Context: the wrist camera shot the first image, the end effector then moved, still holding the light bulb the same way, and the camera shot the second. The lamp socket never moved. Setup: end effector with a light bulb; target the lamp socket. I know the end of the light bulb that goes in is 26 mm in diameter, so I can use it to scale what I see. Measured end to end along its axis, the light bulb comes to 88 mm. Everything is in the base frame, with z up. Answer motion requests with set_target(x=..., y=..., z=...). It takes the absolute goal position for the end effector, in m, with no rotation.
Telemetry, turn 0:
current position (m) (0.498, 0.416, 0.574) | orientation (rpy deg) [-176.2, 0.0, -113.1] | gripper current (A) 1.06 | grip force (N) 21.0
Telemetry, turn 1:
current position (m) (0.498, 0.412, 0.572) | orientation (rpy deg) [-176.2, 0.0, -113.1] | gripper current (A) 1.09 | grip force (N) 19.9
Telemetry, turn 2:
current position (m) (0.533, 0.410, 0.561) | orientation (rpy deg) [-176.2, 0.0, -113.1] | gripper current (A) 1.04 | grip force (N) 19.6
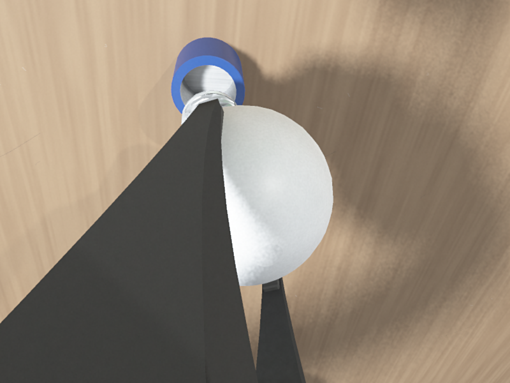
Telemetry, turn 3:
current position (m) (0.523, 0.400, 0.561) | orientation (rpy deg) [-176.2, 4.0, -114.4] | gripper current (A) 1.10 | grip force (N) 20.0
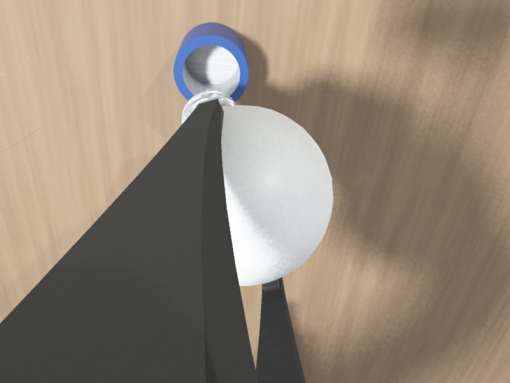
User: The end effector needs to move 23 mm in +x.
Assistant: set_target(x=0.546, y=0.400, z=0.561)

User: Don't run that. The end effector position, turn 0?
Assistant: (0.498, 0.416, 0.574)
